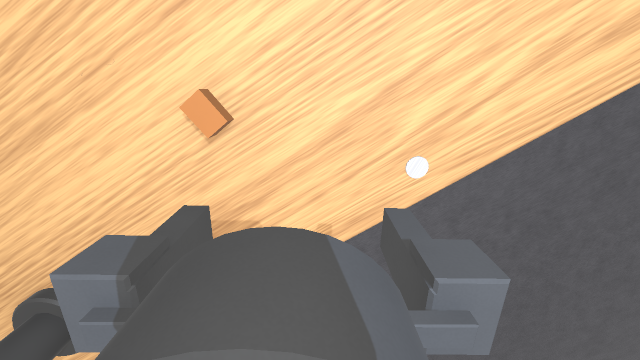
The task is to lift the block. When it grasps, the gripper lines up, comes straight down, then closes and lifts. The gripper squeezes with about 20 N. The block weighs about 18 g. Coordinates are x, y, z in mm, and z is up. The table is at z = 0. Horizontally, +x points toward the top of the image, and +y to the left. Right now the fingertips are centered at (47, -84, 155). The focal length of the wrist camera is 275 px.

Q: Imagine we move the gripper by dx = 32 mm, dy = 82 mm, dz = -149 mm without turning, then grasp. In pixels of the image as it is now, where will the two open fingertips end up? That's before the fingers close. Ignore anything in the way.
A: (178, 123) and (266, 124)

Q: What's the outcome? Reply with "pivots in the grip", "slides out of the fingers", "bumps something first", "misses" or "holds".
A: holds

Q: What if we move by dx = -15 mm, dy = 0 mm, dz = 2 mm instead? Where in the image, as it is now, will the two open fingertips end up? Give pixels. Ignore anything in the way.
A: (214, 251) and (380, 253)

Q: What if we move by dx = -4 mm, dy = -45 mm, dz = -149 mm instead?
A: (309, 159) and (392, 160)

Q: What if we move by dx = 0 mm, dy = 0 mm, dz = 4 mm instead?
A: (209, 228) and (383, 230)

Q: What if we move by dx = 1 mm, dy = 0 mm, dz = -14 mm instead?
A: (221, 210) and (375, 212)
